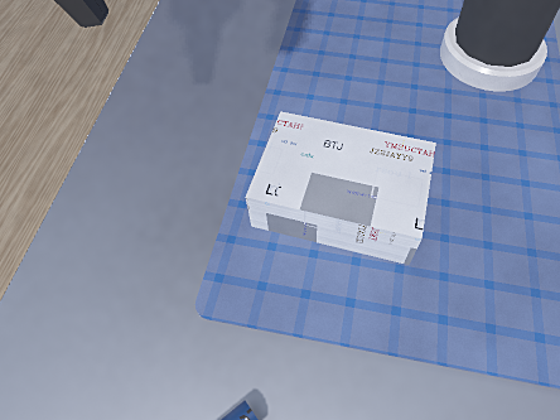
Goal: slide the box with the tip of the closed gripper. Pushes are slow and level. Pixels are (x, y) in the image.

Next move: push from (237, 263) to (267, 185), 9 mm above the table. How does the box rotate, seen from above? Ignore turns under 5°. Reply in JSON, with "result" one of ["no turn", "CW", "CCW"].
{"result": "CW"}
